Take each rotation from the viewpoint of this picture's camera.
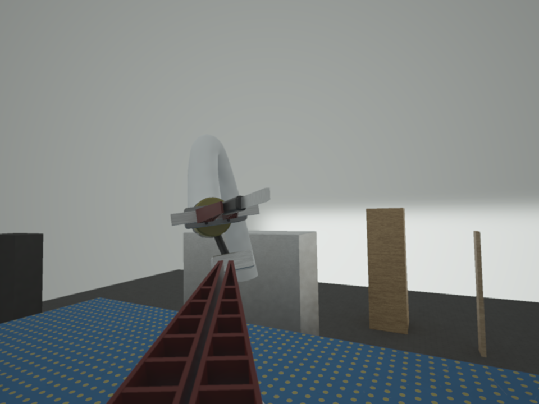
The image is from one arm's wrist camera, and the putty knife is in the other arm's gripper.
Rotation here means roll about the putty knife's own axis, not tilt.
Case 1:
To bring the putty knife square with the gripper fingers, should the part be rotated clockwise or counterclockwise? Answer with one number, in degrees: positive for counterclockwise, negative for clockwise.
+7
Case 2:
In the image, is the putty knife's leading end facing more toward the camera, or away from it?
Toward
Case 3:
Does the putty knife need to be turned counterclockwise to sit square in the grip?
Yes
